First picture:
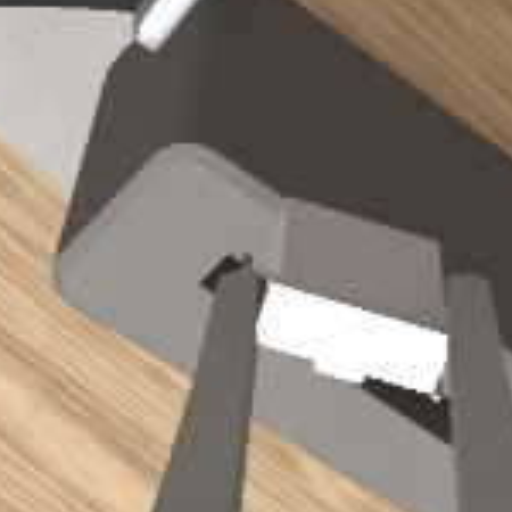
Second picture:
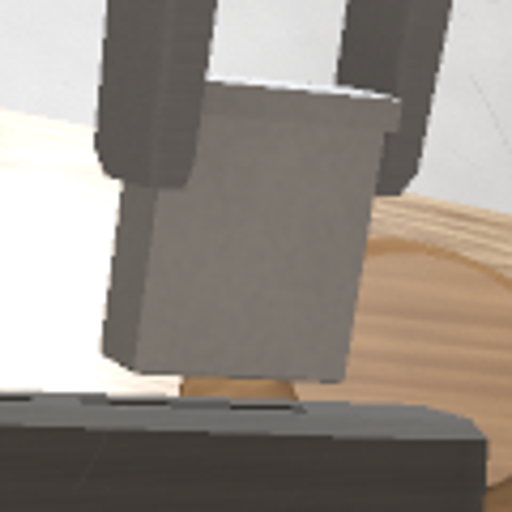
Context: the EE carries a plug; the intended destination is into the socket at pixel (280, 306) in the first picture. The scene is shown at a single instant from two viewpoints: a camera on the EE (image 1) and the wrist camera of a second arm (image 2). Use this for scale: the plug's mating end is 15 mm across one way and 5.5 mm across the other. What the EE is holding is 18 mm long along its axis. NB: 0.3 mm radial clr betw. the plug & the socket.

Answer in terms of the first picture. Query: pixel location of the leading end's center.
(355, 242)

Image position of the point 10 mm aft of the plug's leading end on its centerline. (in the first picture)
(354, 293)

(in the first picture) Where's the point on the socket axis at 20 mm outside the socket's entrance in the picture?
(263, 445)

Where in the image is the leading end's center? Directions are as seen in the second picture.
(221, 370)

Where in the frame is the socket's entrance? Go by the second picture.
(191, 404)

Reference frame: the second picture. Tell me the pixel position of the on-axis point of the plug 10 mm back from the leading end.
(244, 215)

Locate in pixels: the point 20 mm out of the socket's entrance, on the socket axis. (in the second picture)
(204, 112)

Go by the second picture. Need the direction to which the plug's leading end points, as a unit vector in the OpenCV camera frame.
[-0.12, 0.95, 0.29]

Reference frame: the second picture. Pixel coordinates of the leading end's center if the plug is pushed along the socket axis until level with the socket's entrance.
(219, 415)

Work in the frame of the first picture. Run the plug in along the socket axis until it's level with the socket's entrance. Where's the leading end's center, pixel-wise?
(356, 224)

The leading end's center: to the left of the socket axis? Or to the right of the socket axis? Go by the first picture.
right

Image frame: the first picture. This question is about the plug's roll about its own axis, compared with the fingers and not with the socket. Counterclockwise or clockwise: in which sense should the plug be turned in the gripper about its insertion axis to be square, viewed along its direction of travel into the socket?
Counterclockwise

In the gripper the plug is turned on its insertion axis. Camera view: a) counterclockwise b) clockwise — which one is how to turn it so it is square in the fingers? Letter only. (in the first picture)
a

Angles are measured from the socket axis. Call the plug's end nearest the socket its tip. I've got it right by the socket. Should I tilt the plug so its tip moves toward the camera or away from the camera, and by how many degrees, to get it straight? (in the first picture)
Tip toward the camera, 10°

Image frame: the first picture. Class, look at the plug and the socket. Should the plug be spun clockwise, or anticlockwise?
clockwise

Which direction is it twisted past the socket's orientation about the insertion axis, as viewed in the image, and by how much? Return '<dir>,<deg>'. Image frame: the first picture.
counterclockwise,21

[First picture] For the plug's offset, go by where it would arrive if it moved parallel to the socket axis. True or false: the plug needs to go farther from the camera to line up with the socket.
True

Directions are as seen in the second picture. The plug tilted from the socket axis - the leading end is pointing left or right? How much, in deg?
6° left

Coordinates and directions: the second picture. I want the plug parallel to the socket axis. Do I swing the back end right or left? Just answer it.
left
